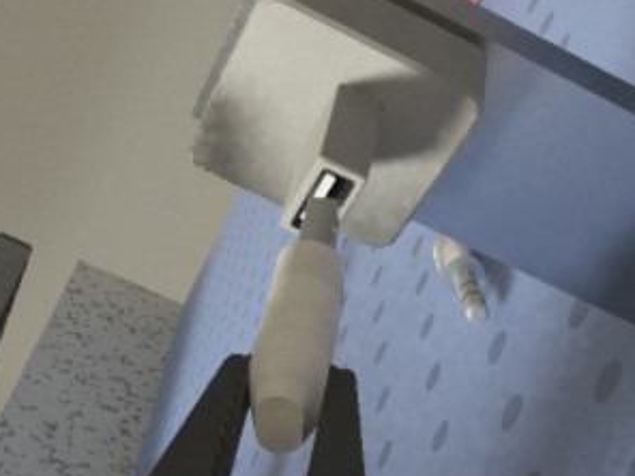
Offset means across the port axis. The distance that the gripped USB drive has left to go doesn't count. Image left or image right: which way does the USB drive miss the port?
Image right

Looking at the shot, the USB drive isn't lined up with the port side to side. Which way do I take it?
Left

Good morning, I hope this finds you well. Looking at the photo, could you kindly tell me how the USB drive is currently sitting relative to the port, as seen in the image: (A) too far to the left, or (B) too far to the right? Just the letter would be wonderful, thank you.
B

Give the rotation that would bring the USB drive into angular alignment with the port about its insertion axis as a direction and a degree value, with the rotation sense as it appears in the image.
clockwise 22 deg

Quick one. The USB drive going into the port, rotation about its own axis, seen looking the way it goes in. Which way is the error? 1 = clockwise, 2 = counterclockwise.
2

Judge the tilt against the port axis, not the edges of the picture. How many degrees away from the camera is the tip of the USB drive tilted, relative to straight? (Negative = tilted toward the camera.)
4°

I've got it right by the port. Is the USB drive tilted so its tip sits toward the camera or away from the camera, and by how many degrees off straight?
Tip away from the camera, 4°

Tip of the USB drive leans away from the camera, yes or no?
Yes

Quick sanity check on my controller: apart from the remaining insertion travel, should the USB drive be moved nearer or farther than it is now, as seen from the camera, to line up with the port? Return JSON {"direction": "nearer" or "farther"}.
{"direction": "farther"}
